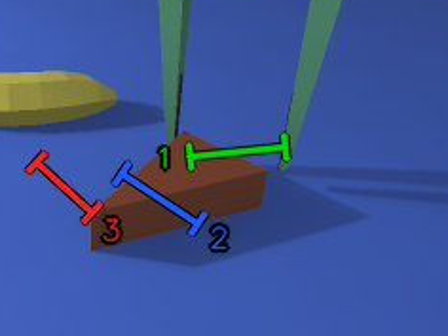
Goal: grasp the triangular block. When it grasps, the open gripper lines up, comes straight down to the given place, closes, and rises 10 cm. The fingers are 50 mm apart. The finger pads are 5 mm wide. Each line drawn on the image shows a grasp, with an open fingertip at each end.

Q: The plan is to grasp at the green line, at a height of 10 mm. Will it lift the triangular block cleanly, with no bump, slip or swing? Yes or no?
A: No
